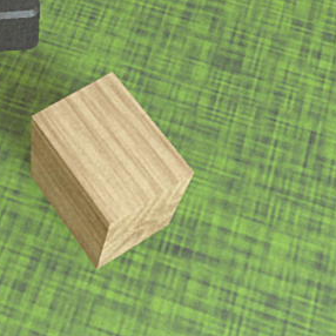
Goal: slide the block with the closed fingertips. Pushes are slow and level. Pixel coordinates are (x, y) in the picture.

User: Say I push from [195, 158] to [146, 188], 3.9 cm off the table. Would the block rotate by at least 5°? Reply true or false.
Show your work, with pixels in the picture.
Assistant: In the picture, it goes mostly left.
The center of mass is at [104, 174]. Projected to the push's height, it's at [105, 169].
The push's line passes below the center of mass.
Pushing left, below the center of mass, turns it clockwise.
Answer: true
